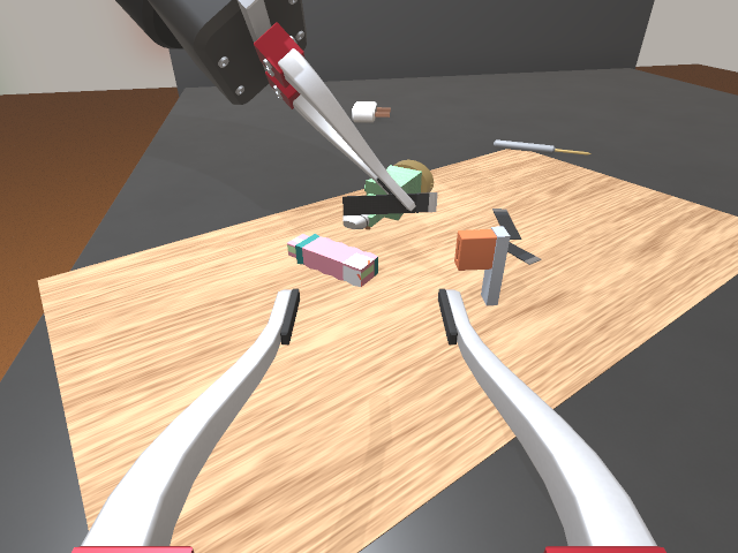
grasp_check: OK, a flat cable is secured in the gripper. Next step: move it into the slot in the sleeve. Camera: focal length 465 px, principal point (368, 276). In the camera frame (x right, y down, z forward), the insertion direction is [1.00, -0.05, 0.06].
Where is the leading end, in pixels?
(436, 202)

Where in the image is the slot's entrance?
(457, 250)

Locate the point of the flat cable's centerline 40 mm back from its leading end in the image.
(354, 205)

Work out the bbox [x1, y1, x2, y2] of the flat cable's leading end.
[435, 192, 437, 212]

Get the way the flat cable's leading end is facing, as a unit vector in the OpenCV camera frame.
[1.00, -0.05, 0.06]

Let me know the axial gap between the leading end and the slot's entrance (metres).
0.009 m

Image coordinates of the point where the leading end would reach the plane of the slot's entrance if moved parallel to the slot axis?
(456, 201)

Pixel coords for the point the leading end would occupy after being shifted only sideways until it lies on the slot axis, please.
(438, 251)

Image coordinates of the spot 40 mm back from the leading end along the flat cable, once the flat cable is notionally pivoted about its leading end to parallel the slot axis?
(354, 205)

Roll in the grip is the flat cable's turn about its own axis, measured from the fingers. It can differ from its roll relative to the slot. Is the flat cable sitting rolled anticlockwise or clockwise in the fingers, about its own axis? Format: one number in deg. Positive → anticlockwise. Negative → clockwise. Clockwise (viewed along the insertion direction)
-30.5

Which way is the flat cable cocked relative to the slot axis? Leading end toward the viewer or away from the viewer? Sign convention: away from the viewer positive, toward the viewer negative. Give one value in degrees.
-0.1

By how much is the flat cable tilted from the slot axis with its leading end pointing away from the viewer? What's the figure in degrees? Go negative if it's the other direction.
-0.1

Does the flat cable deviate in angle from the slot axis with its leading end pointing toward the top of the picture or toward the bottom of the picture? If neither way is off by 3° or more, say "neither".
neither
